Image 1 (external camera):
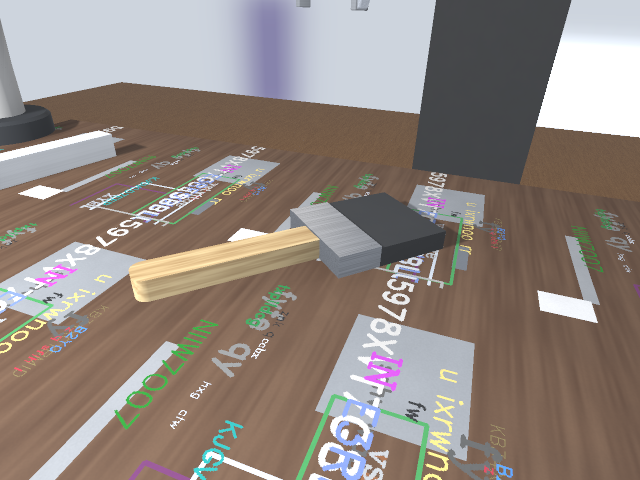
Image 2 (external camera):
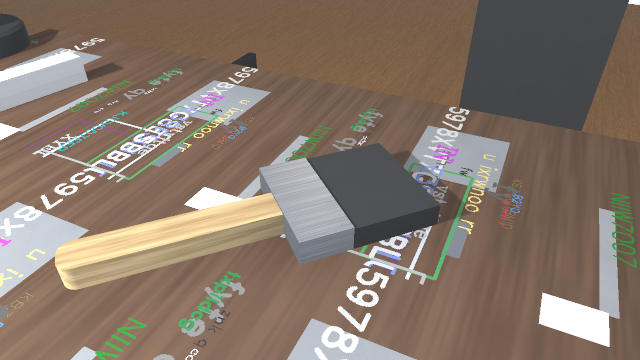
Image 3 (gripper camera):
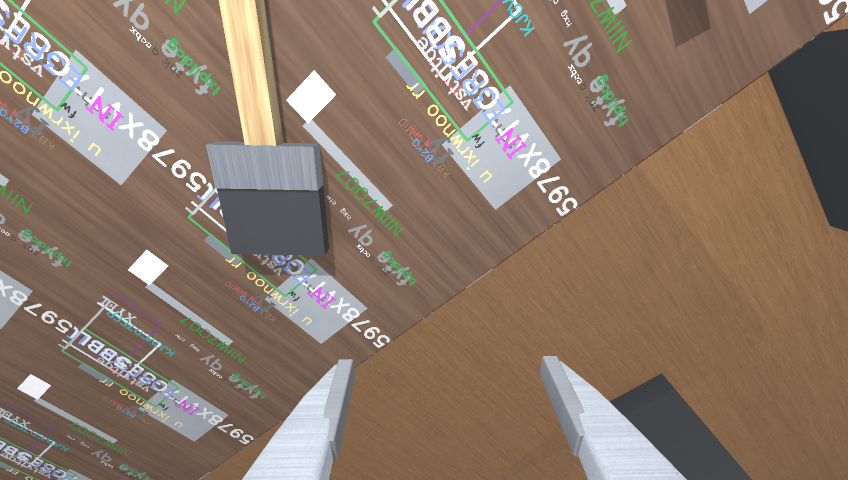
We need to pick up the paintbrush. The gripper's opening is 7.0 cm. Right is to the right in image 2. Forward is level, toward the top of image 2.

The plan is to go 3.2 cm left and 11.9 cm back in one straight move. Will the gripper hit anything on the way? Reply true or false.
false
